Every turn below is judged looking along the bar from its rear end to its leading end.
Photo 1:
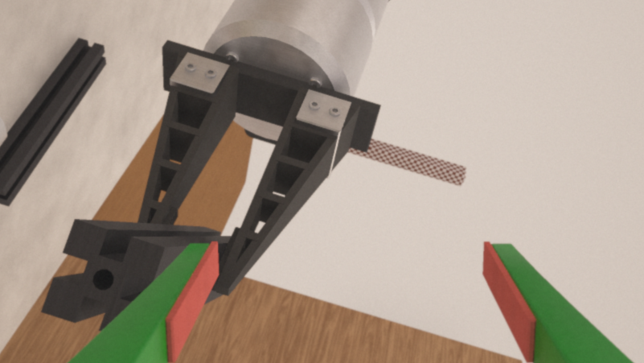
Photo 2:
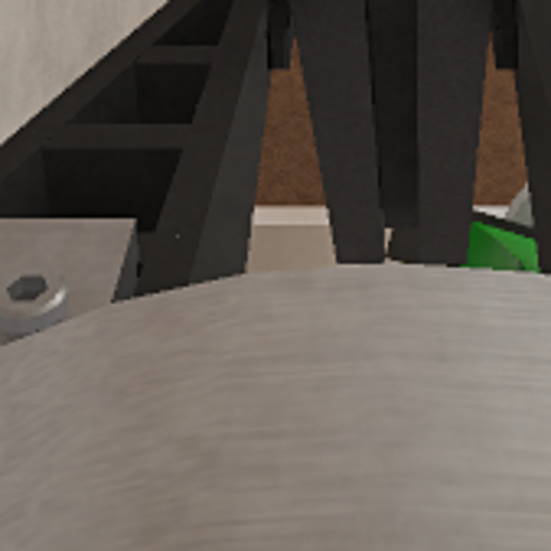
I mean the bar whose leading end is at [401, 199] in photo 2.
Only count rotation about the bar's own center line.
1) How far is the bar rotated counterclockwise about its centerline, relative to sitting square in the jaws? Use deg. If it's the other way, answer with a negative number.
0
